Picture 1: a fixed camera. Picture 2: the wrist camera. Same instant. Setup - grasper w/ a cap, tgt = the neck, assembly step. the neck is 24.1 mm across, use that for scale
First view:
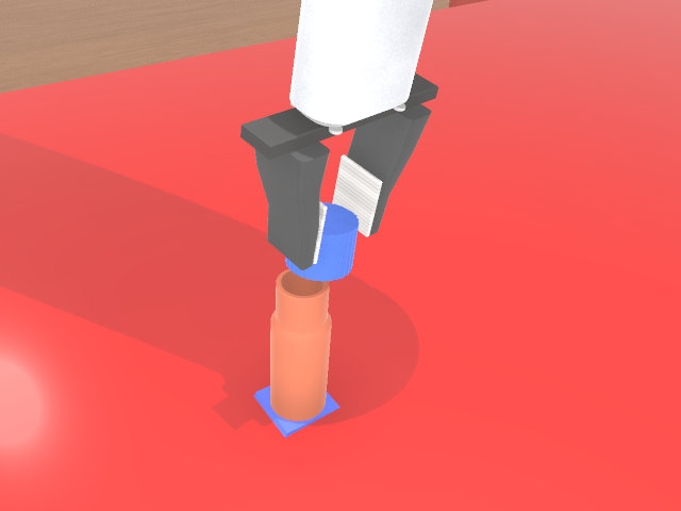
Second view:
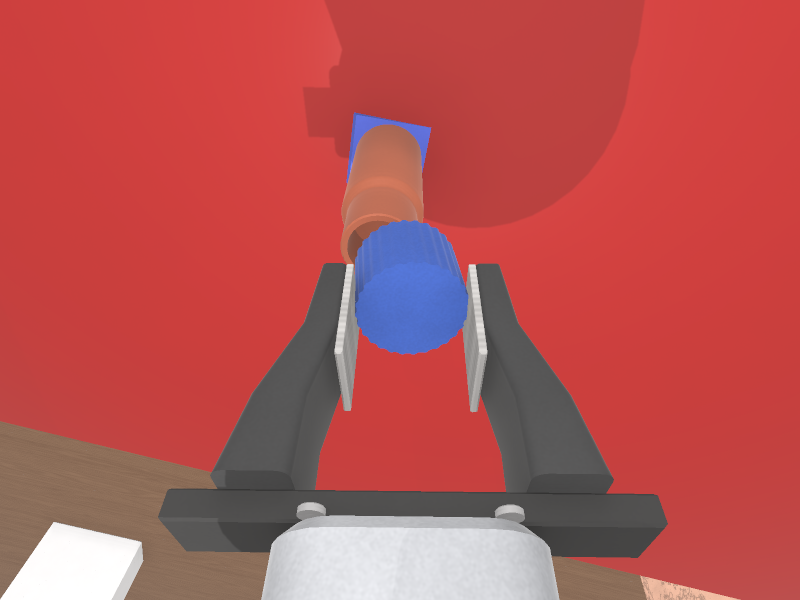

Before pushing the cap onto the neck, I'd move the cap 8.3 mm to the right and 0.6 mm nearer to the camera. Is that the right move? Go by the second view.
No. That move goes the wrong way. Swing the cap's back end 5.4 degrees to the left, pivoting on its leading end. Shift the cap 8.3 mm to the left and 0.6 mm nearer to the camera. Then guide it straight on.
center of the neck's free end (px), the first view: (302, 282)
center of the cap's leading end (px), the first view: (318, 262)
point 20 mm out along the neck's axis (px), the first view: (304, 245)
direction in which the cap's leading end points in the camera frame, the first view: [-0.12, 0.85, 0.51]
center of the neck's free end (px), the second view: (378, 249)
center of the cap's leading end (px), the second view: (405, 265)
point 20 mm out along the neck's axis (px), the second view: (375, 286)
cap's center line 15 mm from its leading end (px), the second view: (409, 294)
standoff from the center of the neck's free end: 7.6 mm
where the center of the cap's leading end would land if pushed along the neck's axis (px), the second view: (405, 252)
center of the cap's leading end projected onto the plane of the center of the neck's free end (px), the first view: (318, 276)
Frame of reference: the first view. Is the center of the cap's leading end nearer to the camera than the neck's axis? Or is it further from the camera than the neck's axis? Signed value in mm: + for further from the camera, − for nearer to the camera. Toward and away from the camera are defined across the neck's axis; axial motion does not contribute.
+4.9
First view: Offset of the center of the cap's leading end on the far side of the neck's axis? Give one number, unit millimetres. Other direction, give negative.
+4.9
